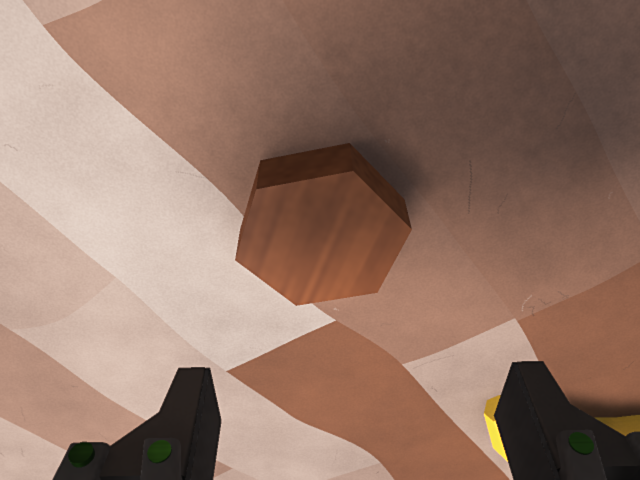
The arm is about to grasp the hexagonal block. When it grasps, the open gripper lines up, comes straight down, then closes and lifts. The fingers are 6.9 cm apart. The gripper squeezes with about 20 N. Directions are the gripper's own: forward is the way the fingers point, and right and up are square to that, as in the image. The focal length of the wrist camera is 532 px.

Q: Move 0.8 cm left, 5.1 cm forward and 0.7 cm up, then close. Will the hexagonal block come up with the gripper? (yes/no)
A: yes

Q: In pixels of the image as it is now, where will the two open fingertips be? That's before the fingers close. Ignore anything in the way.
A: (208, 239) and (433, 236)

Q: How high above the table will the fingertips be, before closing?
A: 1.2 cm
